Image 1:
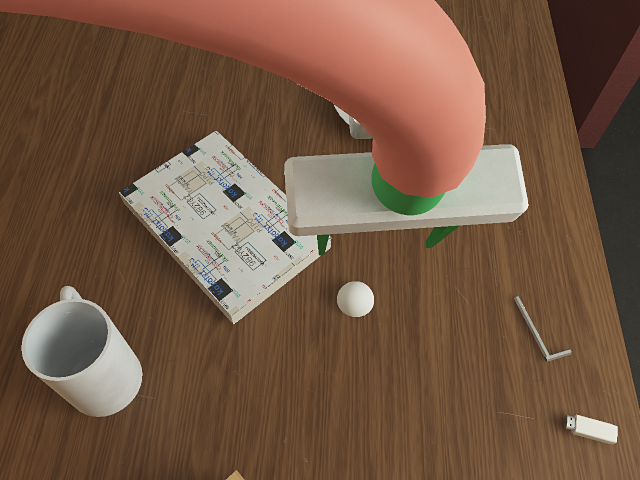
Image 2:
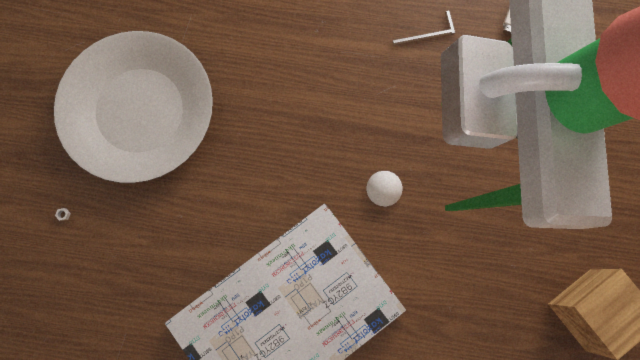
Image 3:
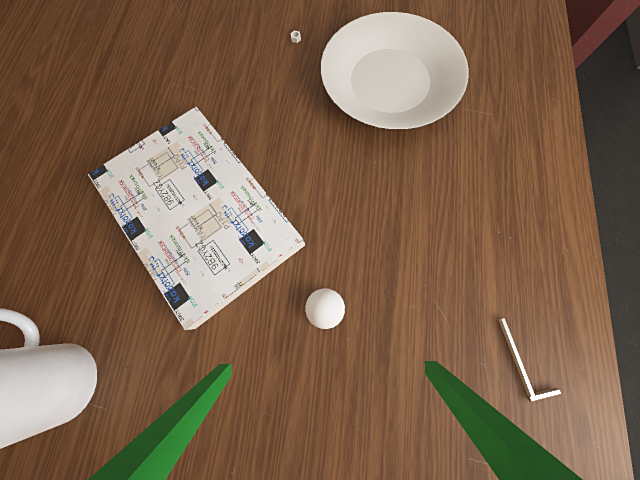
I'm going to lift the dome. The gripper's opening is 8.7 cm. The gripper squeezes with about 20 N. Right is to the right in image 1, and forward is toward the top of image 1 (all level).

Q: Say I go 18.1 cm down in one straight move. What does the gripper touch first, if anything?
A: The table
